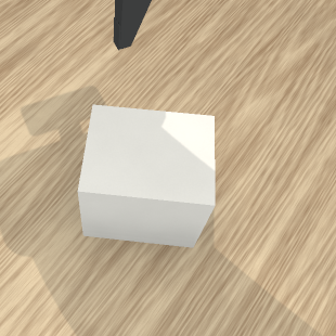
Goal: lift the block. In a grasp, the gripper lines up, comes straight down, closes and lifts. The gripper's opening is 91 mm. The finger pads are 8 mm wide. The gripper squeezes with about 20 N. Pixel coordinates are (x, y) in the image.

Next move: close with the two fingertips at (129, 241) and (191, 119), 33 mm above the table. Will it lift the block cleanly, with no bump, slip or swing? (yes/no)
yes
